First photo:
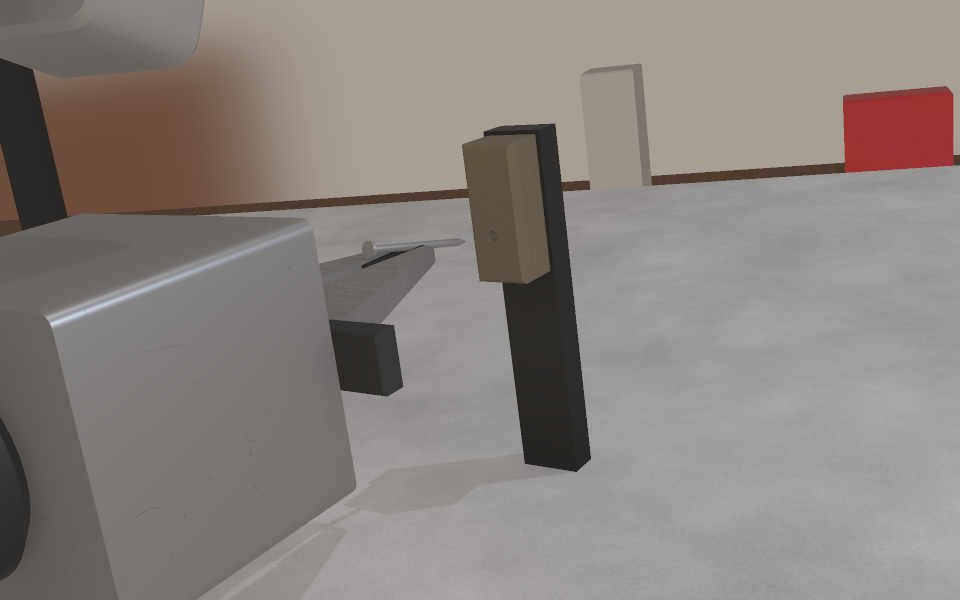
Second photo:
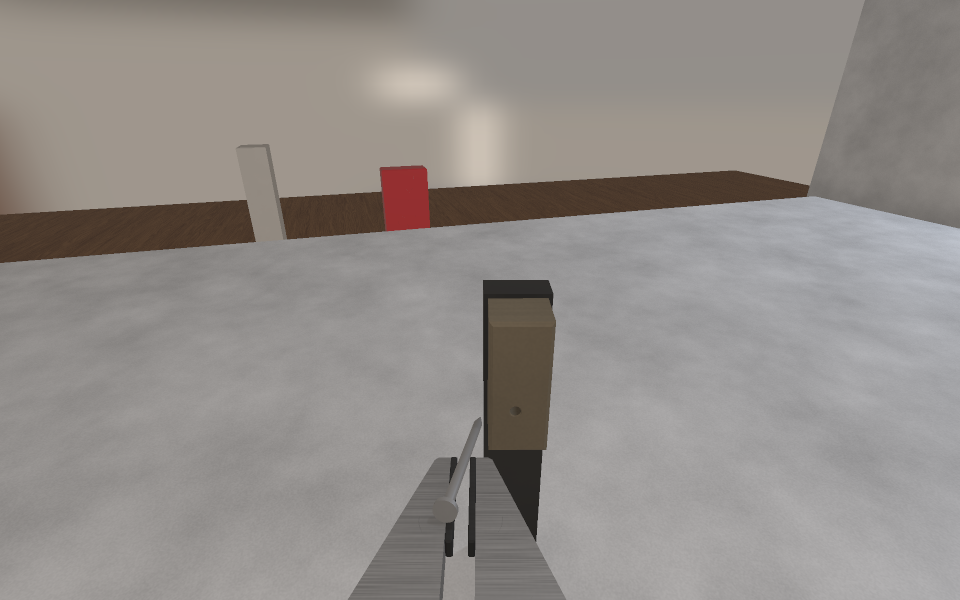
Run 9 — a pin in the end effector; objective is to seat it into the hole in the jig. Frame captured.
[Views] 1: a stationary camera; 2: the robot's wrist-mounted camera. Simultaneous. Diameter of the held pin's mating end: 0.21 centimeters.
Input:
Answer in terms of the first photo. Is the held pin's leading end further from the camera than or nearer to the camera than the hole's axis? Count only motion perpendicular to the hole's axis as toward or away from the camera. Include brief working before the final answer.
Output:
The first photo: tip at (465, 241), hole at (492, 236)
The second photo: tip at (480, 417), hole at (515, 411)
Let g be the gap along the axis, d the offset away from the first photo's camera, and s the offset downward in the first photo
s ≈ -1.8 mm
In the first photo it looks 7.1 mm out along the axis: 0.59 g + 0.81 d = 7.1
In the second photo it looks -8.8 mm across the axis (right is positive): -0.97 d + 0.26 s = -8.8
Solving: g = 0.2 mm, d = 8.6 mm
=> Further
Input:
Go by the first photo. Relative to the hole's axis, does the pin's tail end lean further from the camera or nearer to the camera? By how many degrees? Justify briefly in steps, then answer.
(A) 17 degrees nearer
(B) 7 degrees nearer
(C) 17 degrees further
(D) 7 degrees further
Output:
If it were straight, the pin would be seen about 38° from end-on
It's seen about 45° from end-on
Its tail end leans 45 - 38 = 7° further from the camera, so its tip points nearer to the camera
=> D
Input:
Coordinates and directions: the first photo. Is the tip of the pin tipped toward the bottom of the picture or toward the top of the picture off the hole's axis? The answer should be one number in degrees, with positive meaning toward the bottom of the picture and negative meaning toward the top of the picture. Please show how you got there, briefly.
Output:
Tip at (465, 241)
30 mm back along its center line: (380, 248)
If it were straight, that would be at (398, 272)
The difference has a component of 28.9 px toward the top of the picture
At about 4.01 px/mm, that's 28.9 / 4.01 = 7.2 mm
Its tail end leans asin(7.2 / 30) = 14° that way, so its tip points toward the bottom of the picture
=> 14
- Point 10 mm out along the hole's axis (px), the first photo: (471, 246)
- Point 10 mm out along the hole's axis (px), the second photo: (518, 440)
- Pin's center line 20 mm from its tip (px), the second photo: (462, 464)
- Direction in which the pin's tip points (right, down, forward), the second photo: [0.18, -0.24, 0.95]
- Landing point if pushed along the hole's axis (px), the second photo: (480, 416)
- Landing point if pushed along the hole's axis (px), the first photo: (466, 241)
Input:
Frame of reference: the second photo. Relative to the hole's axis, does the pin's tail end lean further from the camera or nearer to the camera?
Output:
Nearer
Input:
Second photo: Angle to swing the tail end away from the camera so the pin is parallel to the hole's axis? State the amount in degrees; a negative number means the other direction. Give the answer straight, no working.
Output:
11
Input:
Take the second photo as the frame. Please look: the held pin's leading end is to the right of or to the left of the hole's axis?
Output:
Left
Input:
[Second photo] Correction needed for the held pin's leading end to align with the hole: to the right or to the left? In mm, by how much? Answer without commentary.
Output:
8.8 mm right
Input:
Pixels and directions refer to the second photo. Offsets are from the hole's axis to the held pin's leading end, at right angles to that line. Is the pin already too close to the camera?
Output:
No
